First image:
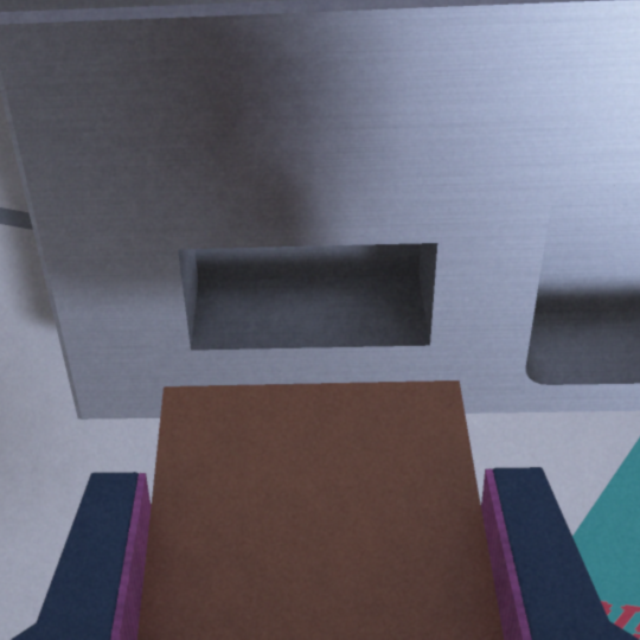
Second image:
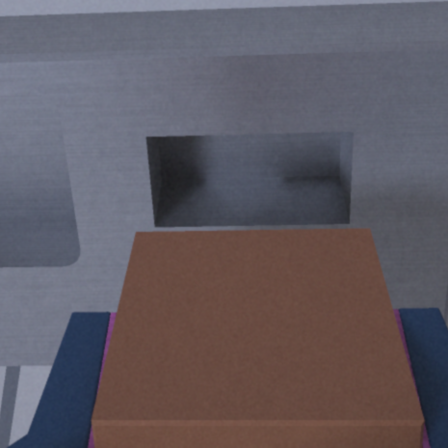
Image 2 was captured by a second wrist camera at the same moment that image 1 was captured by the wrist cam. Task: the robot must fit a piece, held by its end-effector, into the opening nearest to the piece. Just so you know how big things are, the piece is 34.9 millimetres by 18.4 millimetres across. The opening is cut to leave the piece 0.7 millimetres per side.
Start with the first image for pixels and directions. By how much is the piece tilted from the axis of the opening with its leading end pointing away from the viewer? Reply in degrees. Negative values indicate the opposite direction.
-6

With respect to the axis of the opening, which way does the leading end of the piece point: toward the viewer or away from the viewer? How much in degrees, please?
6 degrees toward

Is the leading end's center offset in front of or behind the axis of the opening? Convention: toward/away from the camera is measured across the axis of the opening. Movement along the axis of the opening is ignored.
In front
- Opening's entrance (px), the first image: (308, 299)
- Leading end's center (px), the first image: (311, 427)
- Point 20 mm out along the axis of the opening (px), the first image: (311, 402)
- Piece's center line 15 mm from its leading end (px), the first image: (315, 537)
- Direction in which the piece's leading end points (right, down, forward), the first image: [0.02, -0.68, 0.74]
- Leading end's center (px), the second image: (253, 280)
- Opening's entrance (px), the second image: (250, 181)
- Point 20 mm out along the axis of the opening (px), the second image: (252, 251)
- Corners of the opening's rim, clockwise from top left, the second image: (145, 136), (353, 131), (349, 223), (154, 227)
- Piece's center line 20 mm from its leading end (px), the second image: (255, 368)
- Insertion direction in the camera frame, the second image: [0.04, -0.47, 0.88]
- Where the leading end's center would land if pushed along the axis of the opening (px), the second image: (250, 187)
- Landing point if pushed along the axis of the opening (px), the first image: (307, 292)

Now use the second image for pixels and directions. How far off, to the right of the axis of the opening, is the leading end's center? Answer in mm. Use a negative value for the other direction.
0.0
